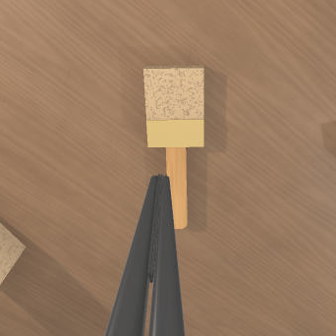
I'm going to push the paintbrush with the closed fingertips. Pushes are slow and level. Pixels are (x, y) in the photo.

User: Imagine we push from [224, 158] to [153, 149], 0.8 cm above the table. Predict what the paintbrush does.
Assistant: It slides, and turns clockwise by about 25° (seen from above).
